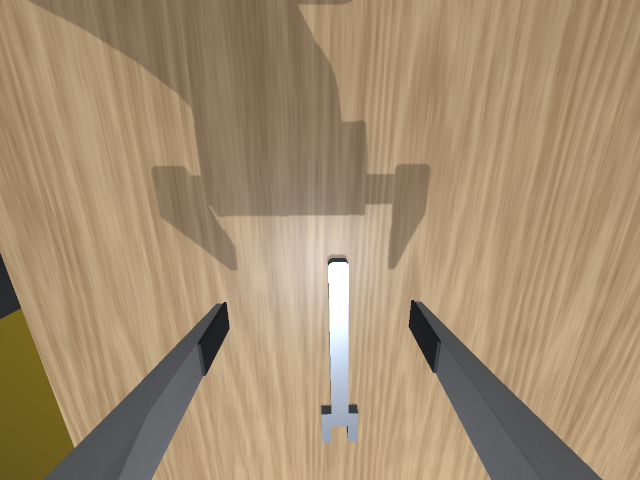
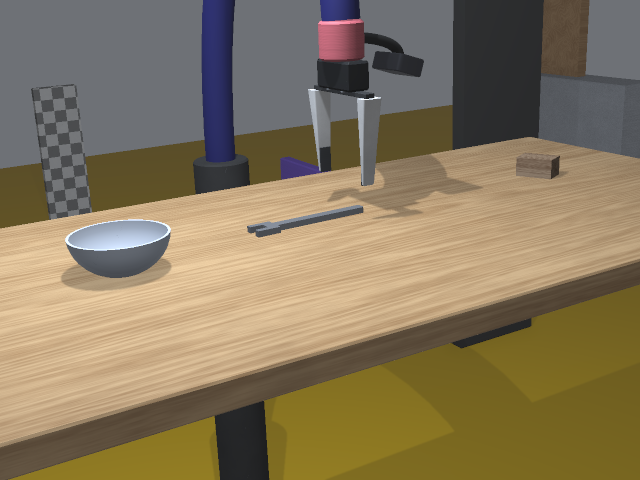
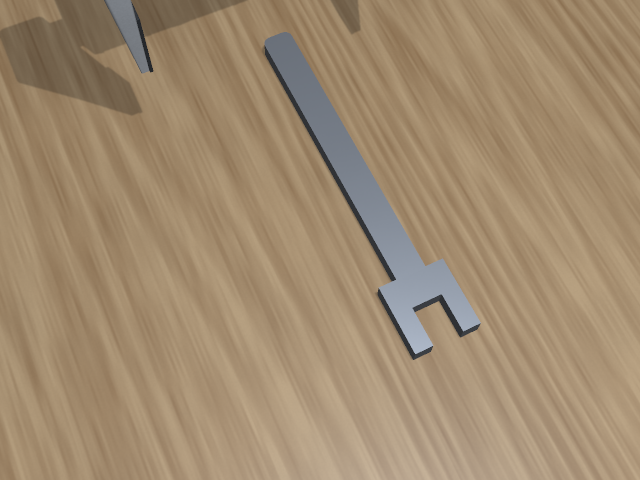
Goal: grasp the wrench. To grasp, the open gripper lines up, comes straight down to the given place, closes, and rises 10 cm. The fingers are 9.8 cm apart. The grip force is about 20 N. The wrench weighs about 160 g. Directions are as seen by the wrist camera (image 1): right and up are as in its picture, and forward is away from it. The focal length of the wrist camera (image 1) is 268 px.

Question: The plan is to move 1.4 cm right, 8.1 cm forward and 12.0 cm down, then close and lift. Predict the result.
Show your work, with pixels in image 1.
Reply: Open fingertips: (277, 430) and (394, 429)
Their height above the table: 0.5 cm
Way in: clear.
The fingers overlap it by 0.3 cm from their tips.
Width at the pads: 2.9 cm
Once gripped, the pads press on it head-on.
Weight: about 160 g
Center of mass: (339, 367), 6.2 cm horizontally from the middle of where it's gripped
The pads can hold that.
Answer: It's held firmly, and lifts cleanly.
